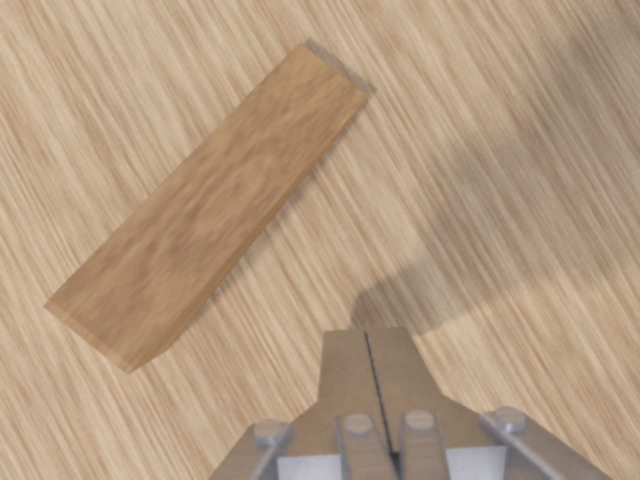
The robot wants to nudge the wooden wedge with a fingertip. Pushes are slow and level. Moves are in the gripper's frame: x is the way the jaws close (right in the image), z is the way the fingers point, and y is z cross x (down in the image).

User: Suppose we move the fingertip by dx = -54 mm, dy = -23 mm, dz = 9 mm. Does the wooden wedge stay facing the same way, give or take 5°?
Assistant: No

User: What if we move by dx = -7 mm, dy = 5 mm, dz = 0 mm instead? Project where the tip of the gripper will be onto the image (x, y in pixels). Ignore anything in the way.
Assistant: (338, 365)
